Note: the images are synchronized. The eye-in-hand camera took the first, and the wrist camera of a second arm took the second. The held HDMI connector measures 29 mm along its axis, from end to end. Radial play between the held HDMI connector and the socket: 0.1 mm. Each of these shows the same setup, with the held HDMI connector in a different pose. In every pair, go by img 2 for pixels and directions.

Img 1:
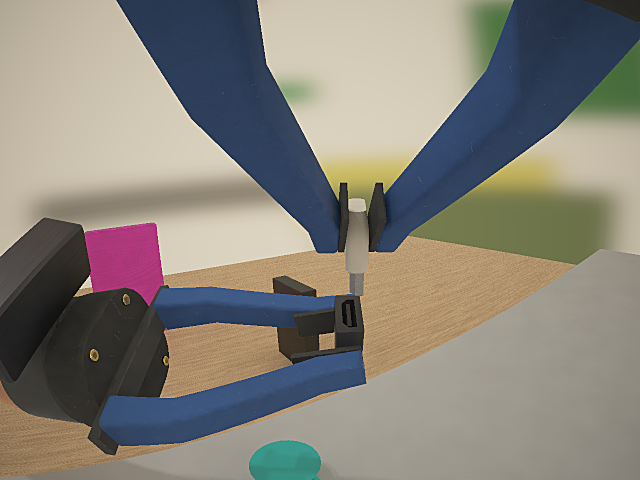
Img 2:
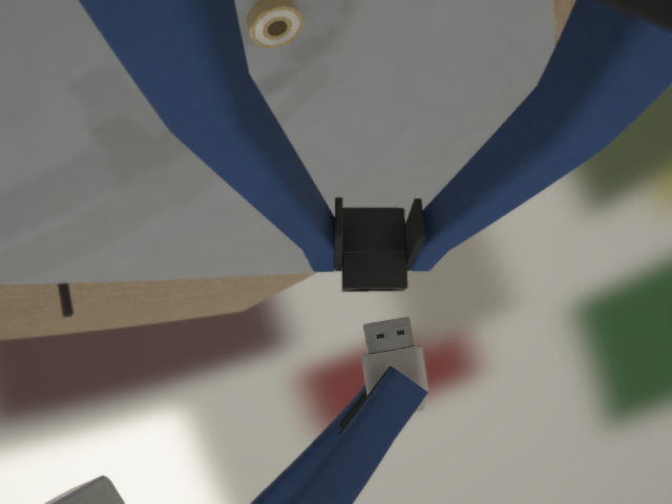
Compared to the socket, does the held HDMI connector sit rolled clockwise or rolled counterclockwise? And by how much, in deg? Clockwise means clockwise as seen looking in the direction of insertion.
Clockwise, 4.0°
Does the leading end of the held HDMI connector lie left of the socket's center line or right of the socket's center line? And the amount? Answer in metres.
Right, 0.0037 m

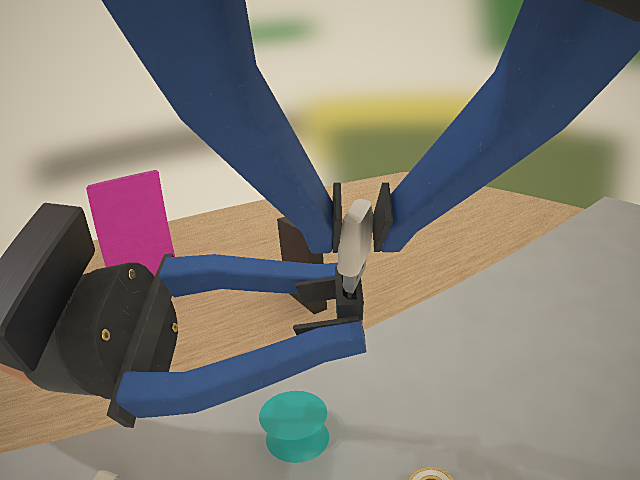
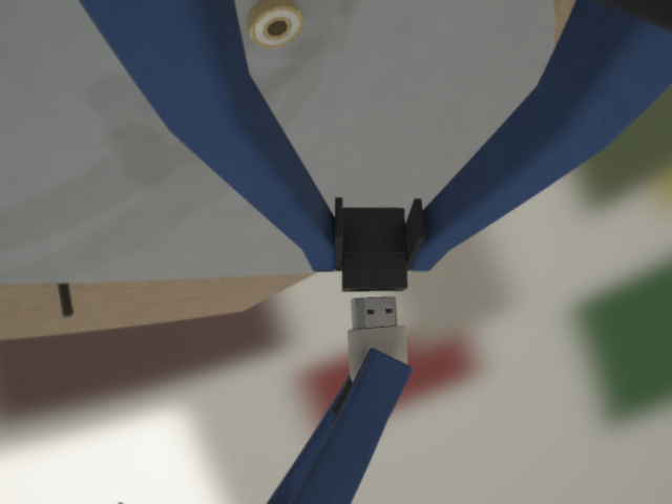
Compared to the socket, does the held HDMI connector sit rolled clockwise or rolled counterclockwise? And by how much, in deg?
Clockwise, 23.5°
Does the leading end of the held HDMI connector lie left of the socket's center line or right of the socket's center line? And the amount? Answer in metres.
Right, 0.0003 m
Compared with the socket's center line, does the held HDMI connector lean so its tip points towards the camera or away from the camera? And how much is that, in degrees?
Towards, 2.5°

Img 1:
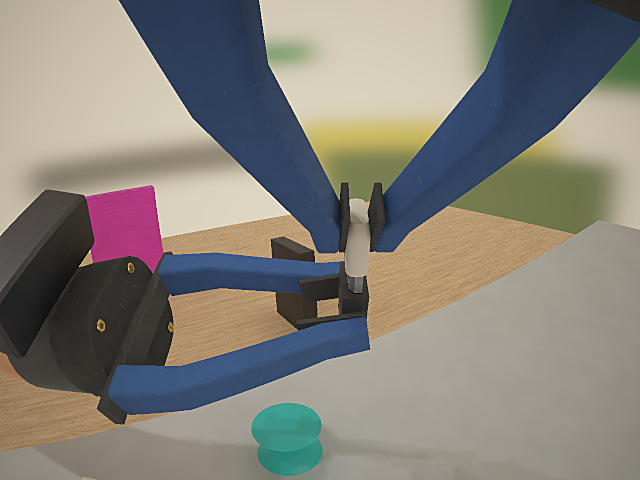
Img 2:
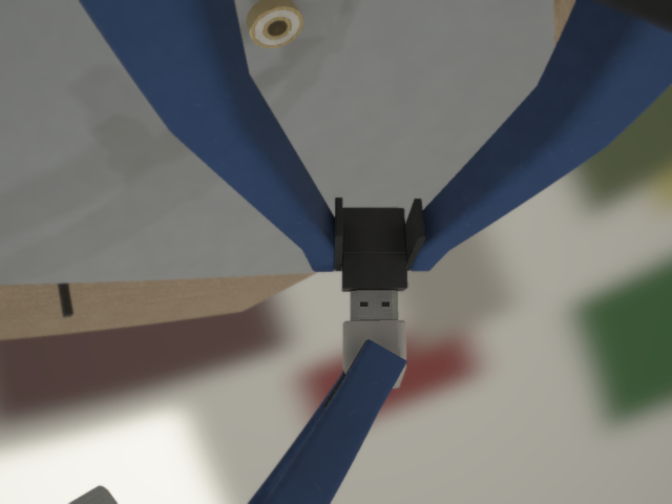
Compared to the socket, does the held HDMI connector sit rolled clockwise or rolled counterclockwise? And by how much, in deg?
0.0°
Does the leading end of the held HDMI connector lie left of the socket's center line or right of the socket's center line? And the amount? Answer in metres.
0.0000 m
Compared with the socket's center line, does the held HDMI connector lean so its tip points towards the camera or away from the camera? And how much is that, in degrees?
0.0°
